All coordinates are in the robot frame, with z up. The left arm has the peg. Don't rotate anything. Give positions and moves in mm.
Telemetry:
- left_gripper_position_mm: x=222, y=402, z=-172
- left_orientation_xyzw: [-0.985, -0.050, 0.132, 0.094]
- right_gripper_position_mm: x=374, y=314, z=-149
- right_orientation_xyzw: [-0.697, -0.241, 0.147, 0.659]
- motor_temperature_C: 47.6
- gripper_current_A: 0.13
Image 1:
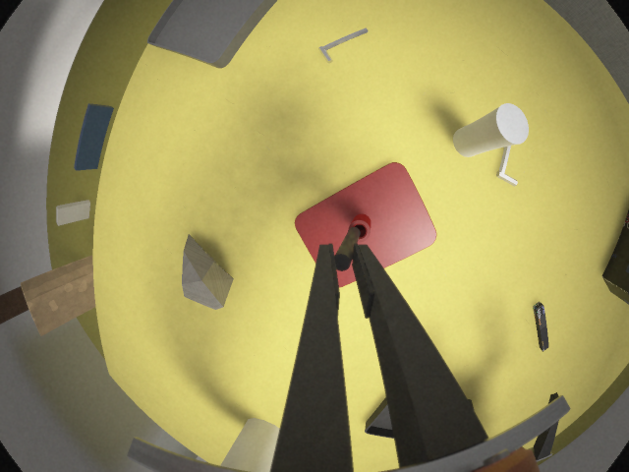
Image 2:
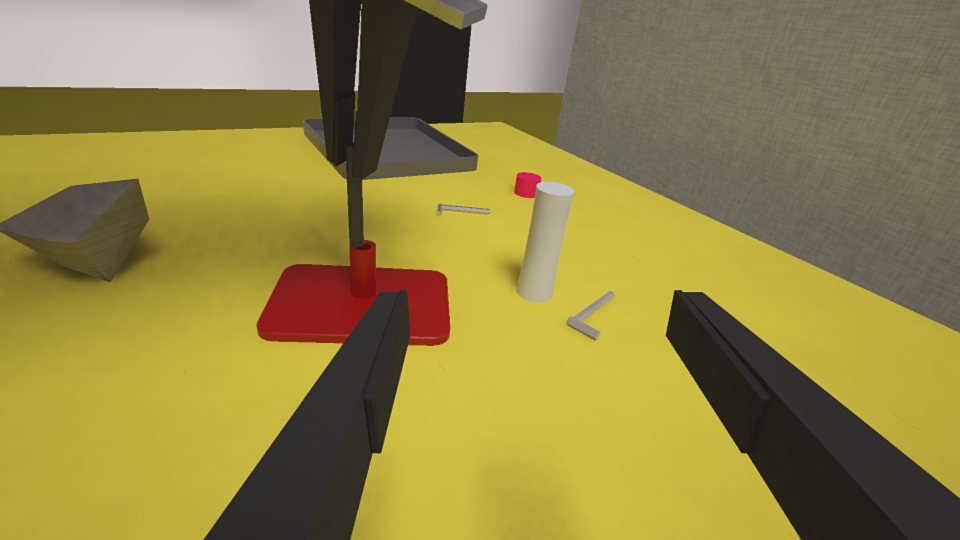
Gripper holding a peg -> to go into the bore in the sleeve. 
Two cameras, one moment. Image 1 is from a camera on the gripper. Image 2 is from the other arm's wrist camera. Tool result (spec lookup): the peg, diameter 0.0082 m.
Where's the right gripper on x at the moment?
374 mm
